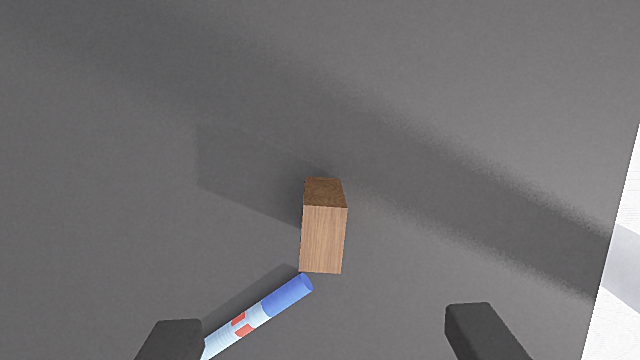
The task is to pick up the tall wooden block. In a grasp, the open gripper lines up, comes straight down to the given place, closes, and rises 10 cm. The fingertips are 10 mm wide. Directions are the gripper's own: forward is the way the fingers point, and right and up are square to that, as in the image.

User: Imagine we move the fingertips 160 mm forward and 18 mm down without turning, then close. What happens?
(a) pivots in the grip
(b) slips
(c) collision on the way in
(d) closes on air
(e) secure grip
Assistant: e

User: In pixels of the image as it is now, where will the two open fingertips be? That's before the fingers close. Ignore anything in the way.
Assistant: (271, 198) and (363, 193)

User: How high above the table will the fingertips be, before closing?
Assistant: 21 mm
